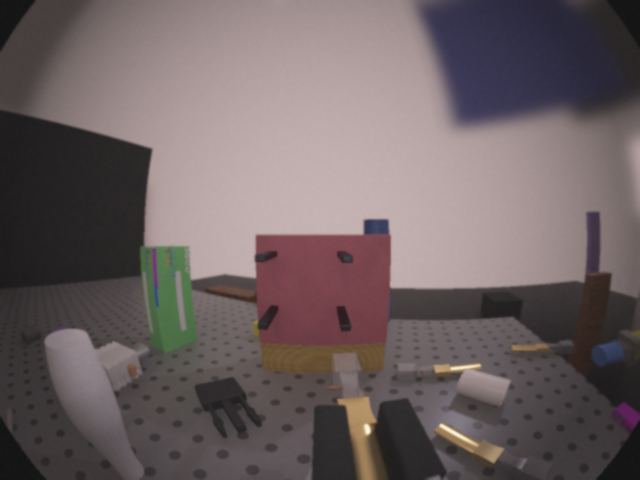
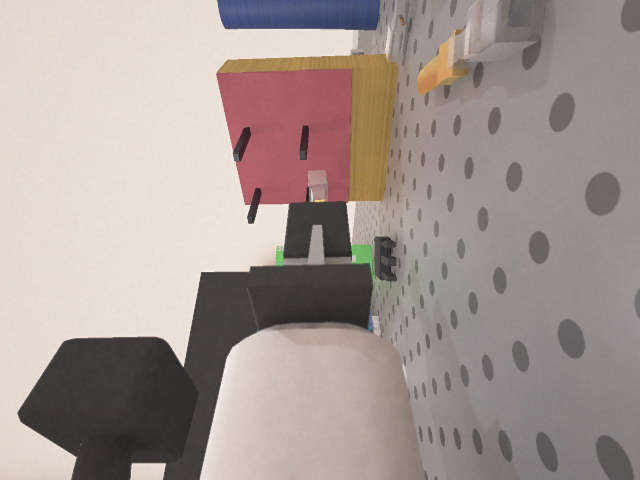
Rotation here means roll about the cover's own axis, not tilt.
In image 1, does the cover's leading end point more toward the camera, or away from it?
Away
